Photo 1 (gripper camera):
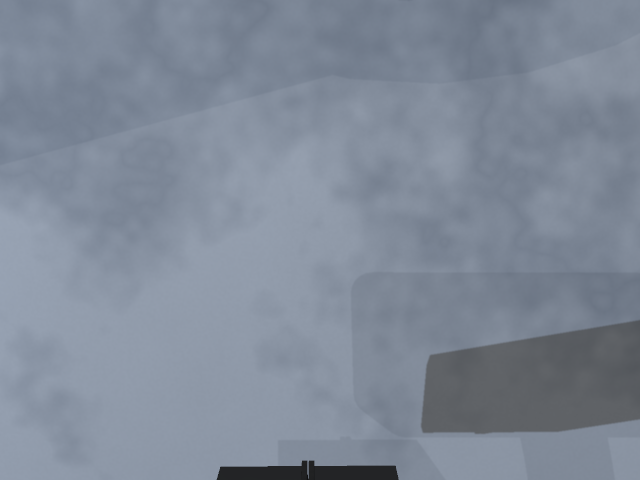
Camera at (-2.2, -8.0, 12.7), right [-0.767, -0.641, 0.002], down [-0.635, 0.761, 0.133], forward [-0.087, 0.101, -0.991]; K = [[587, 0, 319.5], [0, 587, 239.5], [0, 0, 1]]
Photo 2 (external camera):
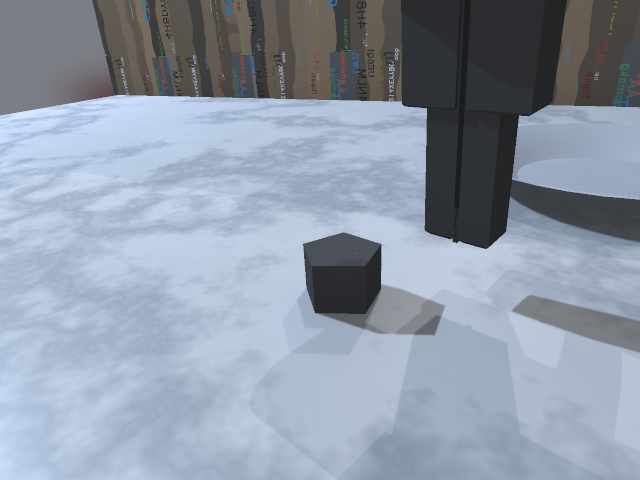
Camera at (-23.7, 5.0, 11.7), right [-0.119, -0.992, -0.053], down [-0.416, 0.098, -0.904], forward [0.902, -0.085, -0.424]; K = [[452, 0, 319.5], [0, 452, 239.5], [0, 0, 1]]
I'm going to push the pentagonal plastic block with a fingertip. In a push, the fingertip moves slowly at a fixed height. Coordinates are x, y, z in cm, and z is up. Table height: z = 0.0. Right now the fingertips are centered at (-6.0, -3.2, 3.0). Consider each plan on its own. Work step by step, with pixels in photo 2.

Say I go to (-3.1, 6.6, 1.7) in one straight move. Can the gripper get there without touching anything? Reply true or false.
Path of the gripper's tip: (464, 235) to (250, 252)
Height above the table: 3.0 cm to 1.7 cm
After 4.0 cm, a finger hits the pentagonal plastic block at (364, 250).
Answer: false

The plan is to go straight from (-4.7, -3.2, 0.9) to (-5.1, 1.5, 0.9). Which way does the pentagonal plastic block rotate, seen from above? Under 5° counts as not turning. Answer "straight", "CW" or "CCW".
Center of mass: (341, 272)
Path: (449, 263) to (357, 277)
The line of the push goes through the center of mass.
That leaves almost no lever to turn it.
Answer: straight

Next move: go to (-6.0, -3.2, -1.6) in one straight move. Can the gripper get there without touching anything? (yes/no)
Path of the gripper's tip: (464, 235) to (456, 319)
Height above the table: 3.0 cm to -1.6 cm
After 3.0 cm, a finger hits the table at (451, 300).
Answer: no
